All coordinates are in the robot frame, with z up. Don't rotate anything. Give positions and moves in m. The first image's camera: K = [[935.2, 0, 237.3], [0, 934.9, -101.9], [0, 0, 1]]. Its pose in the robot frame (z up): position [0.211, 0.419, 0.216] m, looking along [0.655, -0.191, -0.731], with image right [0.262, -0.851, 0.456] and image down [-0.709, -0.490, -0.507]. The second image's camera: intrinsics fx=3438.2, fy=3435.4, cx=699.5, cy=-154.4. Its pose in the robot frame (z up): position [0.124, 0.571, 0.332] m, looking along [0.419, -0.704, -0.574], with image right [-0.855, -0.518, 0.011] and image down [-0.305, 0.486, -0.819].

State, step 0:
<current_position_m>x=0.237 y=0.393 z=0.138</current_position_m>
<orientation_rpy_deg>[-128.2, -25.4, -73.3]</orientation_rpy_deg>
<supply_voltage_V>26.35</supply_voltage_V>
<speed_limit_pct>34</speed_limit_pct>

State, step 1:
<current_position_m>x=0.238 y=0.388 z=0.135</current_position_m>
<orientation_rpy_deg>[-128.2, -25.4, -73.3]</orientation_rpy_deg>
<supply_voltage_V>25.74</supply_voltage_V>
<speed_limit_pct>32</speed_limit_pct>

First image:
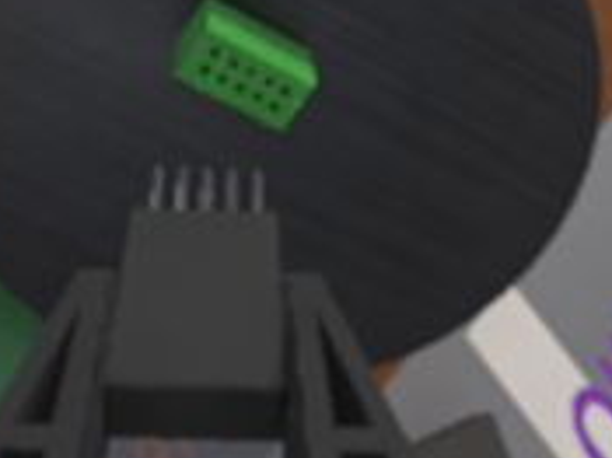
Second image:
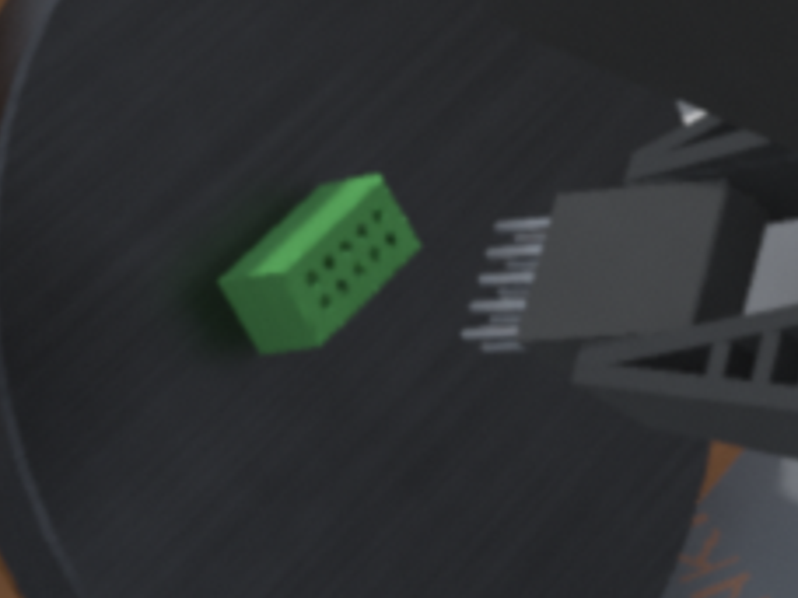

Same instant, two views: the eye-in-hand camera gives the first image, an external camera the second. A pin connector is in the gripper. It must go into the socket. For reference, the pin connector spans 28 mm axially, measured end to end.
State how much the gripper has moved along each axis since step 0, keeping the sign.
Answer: x=0.001 y=-0.005 z=-0.003
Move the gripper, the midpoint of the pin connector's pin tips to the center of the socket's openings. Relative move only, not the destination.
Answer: x=0.018 y=-0.003 z=-0.008
